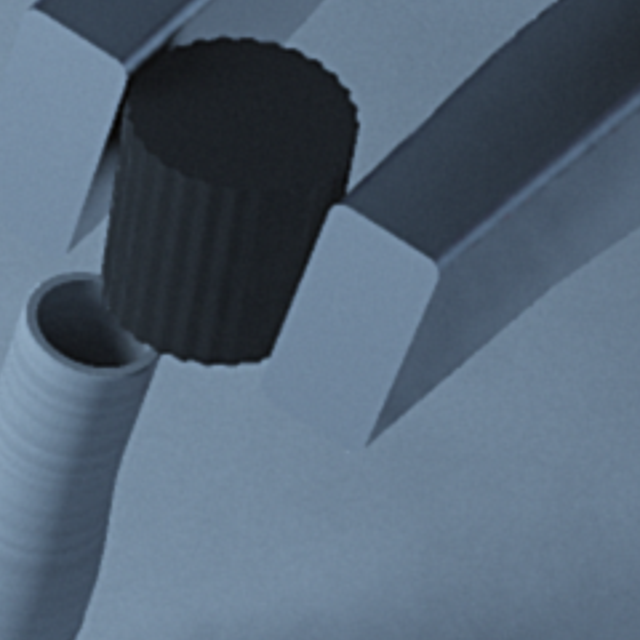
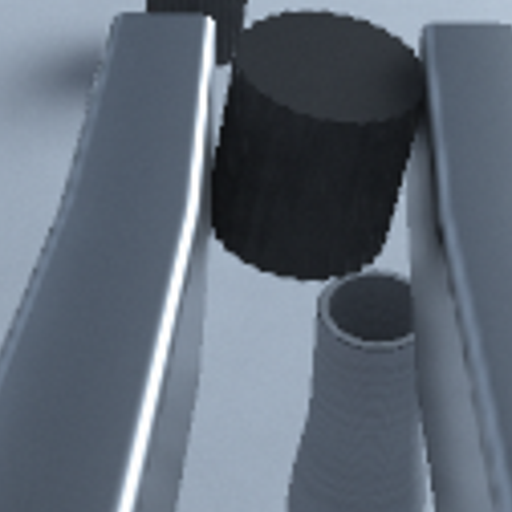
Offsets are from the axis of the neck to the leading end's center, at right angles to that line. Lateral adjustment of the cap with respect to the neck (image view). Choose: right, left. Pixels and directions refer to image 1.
Left
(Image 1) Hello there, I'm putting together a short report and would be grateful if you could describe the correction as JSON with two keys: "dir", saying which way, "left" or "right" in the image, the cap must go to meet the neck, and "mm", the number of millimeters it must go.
{"dir": "left", "mm": 8.1}
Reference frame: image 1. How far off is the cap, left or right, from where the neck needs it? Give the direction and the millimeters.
8.1 mm right
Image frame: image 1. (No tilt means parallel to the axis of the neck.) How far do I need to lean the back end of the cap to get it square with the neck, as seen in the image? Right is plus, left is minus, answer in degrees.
8°
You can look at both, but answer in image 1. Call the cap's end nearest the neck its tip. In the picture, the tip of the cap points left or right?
right
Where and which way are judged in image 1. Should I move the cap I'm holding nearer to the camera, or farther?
I should move it farther.
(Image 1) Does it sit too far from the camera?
No.
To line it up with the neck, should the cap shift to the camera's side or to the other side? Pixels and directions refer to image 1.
the other side
